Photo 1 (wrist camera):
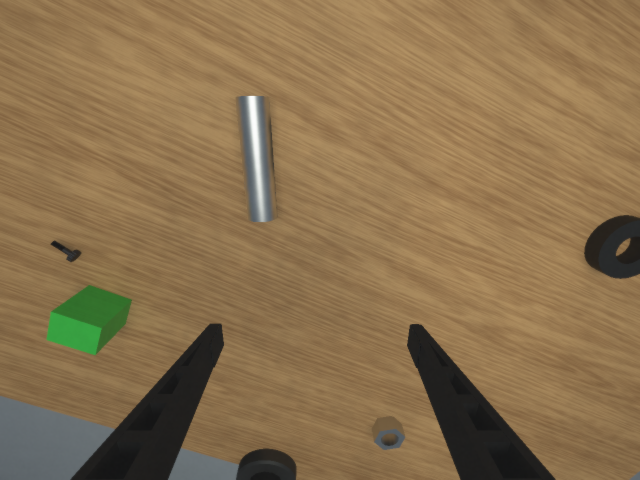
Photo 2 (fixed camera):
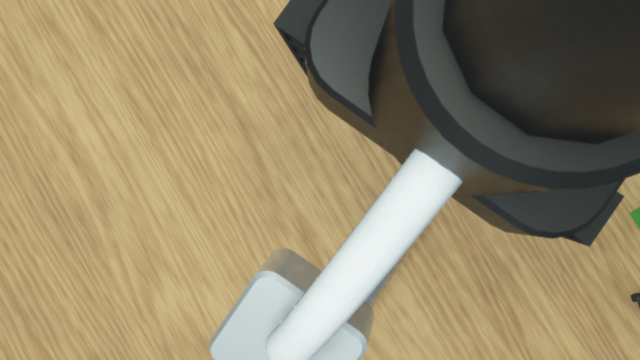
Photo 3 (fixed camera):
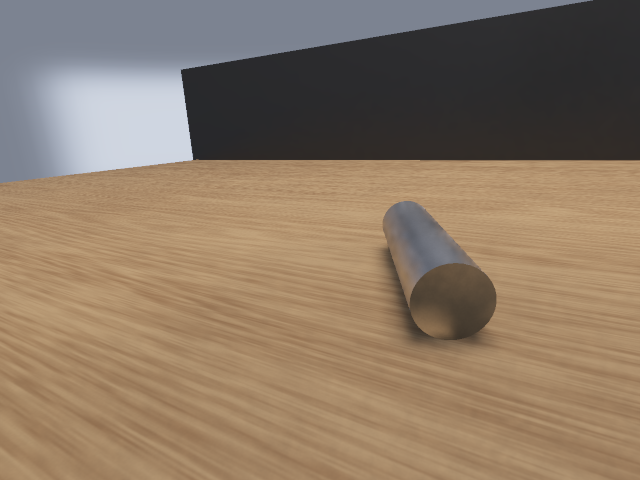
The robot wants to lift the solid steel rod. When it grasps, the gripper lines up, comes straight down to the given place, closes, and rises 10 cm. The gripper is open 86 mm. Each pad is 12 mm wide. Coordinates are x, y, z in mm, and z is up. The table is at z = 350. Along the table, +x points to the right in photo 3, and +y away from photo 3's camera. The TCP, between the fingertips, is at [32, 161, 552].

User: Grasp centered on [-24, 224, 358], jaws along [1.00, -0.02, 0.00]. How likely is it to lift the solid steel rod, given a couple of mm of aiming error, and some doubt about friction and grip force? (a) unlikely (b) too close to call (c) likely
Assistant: c
